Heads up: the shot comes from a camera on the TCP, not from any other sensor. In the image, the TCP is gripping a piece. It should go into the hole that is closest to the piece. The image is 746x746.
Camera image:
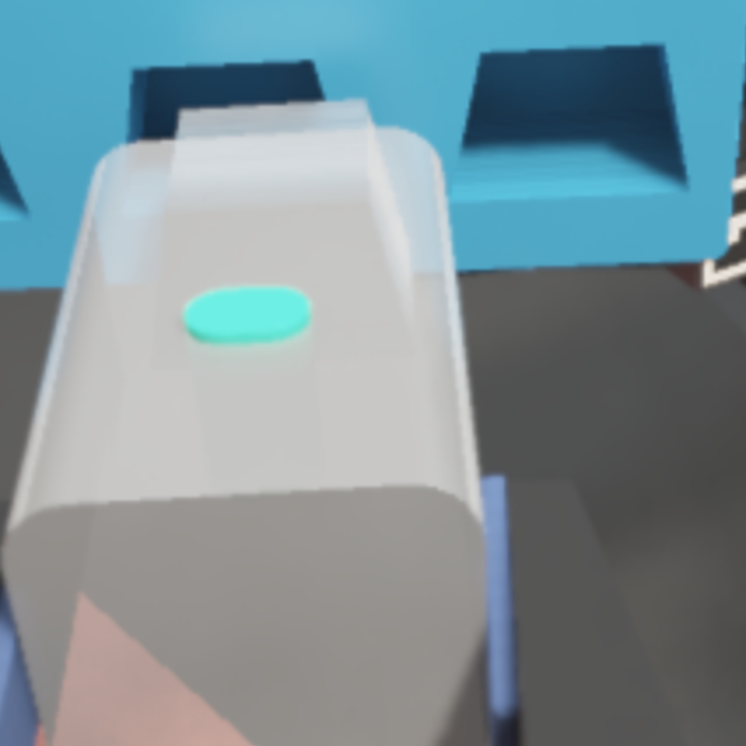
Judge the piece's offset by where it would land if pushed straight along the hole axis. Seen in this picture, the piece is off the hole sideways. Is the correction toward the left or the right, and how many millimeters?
Toward the left, 6.2 mm
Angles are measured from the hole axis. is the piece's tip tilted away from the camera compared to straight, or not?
yes
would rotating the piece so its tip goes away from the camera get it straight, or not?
no
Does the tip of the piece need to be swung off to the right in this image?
Yes.
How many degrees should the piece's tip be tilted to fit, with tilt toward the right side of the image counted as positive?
1.6°
